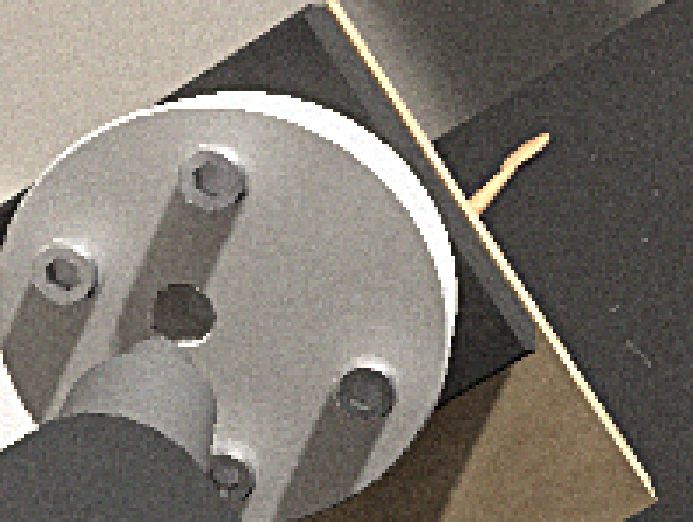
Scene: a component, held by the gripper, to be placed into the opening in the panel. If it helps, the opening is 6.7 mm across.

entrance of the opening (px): [182, 315]
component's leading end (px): [157, 366]
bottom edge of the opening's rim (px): [185, 344]
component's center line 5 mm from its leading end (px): [148, 396]
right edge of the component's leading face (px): [193, 361]
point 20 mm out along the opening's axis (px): [85, 403]
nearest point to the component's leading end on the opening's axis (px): [144, 349]
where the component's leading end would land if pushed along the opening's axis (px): [194, 329]
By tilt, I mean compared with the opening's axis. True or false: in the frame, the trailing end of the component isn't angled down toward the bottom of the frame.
False
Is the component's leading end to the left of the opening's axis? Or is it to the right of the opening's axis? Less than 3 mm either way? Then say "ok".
ok
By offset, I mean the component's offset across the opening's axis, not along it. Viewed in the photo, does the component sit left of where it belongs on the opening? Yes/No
No
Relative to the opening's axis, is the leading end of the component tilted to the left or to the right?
left
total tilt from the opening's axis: 15.5°
